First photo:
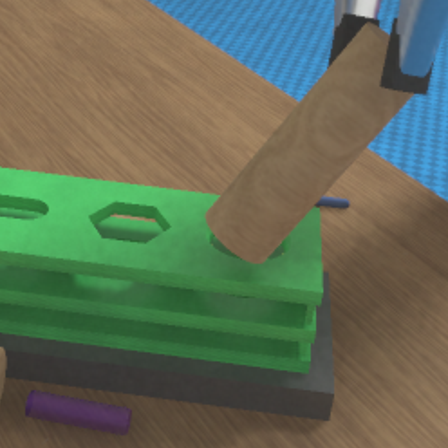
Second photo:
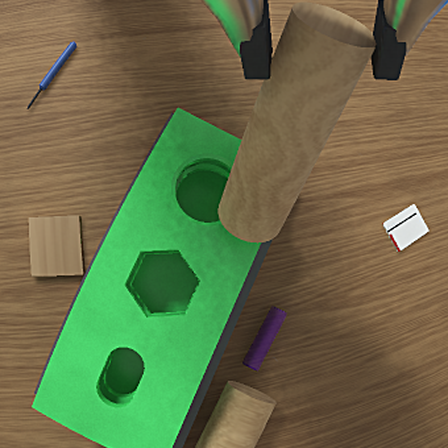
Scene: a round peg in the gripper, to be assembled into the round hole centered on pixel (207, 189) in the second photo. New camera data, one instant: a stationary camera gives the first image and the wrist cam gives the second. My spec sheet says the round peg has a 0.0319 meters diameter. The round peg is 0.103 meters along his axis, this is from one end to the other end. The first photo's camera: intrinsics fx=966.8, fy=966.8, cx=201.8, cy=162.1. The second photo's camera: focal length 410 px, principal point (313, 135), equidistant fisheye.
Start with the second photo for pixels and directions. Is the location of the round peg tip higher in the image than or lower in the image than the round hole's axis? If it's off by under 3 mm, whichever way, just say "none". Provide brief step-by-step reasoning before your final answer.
Leading end at (250, 215), round hole at (207, 189)
Gap along the axis ≈ 14.4 mm
Pushed straight in, it lands at (246, 220)
Its miss has a component of 28.1 px down in the image
Scale that way ≈ 1.9 px/mm
Offset = 28.1 / 1.9 = 14.8 mm
Answer: Lower
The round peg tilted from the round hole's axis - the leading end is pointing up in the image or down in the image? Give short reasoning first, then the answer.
Leading end at (250, 215)
50 mm back along its center line: (284, 138)
If it were straight, that would be at (271, 194)
The difference has a component of 63.1 px up in the image
At about 2.49 px/mm, that's 63.1 / 2.49 = 25.3 mm
Its top leans asin(25.3 / 50) = 30° that way, so its leading end points down in the image
Answer: Down
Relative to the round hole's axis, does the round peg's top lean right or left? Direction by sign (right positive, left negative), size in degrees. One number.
7
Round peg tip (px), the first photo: (235, 236)
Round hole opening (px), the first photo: (248, 237)
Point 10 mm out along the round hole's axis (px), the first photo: (251, 217)
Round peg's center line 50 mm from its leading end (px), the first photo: (311, 149)
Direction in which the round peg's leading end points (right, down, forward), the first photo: [-0.60, 0.73, 0.34]
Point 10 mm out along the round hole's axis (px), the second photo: (209, 184)
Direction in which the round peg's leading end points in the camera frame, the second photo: [-0.37, 0.75, 0.54]
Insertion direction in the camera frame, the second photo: [-0.30, 0.34, 0.89]
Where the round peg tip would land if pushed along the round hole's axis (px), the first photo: (232, 265)
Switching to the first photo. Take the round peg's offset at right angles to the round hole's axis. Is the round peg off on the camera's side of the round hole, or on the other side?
the camera's side
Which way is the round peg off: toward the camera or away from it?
Toward the camera, 24.8 mm.
